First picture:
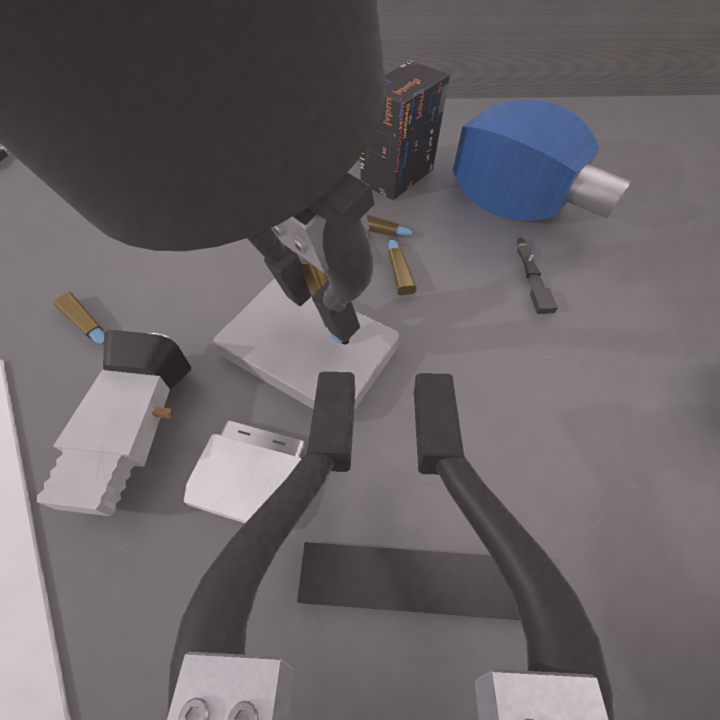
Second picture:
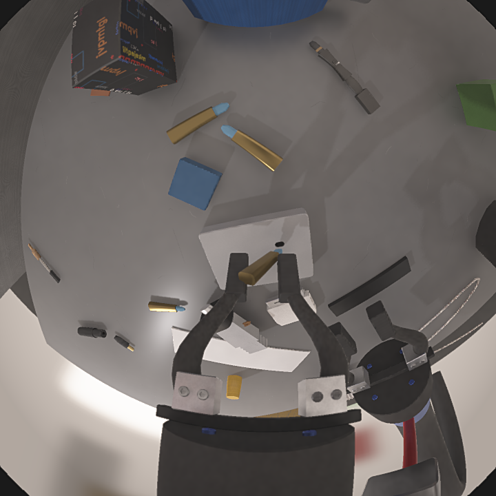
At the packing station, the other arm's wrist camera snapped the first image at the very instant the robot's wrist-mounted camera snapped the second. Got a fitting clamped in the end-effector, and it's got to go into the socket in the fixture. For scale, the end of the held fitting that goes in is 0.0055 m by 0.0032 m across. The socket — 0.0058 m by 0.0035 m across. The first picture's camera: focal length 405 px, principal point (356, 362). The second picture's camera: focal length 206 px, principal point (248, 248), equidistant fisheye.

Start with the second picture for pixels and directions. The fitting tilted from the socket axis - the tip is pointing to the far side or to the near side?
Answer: far side

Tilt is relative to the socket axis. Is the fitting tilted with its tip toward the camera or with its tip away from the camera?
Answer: It's tilted 12° with its tip away from the camera.

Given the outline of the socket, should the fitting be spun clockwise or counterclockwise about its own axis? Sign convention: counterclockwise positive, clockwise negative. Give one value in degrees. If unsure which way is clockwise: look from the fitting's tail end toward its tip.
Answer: 4

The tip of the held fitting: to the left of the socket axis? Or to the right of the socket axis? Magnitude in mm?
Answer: right, 0.2 mm

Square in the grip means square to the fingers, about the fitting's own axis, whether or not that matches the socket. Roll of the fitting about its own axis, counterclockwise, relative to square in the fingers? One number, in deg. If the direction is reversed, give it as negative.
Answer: 8

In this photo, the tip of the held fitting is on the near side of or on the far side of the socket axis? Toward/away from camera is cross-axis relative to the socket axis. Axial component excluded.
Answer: far side

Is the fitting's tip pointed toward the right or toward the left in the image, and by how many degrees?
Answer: Toward the right, 29°
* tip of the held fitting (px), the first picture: (339, 342)
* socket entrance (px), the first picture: (342, 340)
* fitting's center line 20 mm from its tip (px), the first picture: (324, 302)
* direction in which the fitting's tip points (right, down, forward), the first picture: [0.29, 0.82, 0.49]
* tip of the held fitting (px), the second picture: (280, 249)
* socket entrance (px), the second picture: (279, 244)
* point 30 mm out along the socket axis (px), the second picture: (283, 273)
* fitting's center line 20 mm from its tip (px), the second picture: (265, 262)
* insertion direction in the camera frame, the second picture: [0.06, -0.53, 0.85]
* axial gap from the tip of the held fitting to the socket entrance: 1.9 mm
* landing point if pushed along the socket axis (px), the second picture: (280, 248)
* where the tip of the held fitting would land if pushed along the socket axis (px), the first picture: (339, 344)
